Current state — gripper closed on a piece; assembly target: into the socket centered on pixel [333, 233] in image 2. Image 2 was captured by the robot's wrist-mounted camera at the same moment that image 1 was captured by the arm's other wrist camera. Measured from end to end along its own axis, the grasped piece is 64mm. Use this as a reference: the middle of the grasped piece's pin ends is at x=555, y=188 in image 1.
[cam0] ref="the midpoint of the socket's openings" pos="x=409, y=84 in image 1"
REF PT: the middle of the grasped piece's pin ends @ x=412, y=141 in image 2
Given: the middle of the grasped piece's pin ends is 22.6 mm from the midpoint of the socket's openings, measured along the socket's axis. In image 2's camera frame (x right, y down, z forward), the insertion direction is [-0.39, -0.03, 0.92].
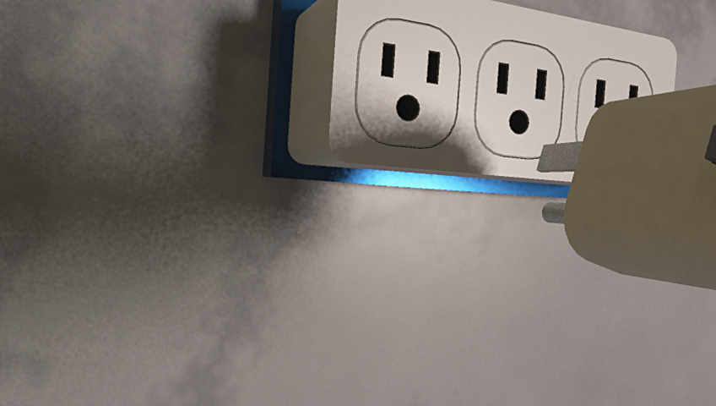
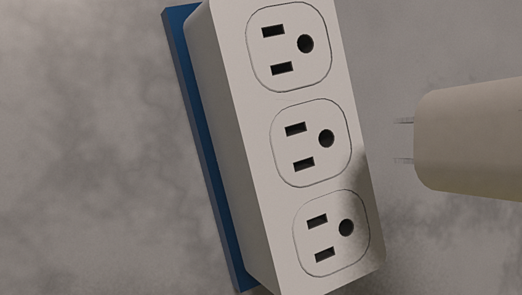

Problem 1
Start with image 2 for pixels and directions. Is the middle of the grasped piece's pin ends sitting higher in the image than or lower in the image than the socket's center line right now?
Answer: higher

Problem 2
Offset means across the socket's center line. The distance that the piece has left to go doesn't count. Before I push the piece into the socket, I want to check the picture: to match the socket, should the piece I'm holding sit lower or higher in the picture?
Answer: lower

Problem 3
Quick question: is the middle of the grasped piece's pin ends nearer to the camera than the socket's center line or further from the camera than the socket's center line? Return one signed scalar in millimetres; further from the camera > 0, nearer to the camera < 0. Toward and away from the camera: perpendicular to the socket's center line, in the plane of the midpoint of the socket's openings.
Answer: 8

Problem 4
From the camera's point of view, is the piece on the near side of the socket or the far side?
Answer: The far side.

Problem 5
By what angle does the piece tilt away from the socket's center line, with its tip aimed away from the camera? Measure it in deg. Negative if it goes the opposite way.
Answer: 2

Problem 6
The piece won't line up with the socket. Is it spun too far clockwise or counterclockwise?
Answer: It's spun 16° too far clockwise.

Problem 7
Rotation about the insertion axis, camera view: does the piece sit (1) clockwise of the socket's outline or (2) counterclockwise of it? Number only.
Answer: 1
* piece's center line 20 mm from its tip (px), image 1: x=625, y=189
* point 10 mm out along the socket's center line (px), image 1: x=429, y=78
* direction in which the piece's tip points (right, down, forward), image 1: [-0.41, -0.03, 0.91]
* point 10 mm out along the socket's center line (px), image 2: x=348, y=239
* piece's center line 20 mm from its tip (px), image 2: x=461, y=140
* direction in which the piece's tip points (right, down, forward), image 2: [-0.36, -0.01, 0.93]
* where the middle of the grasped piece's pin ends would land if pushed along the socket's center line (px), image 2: x=369, y=139
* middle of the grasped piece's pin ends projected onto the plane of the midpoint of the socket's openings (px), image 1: x=497, y=186
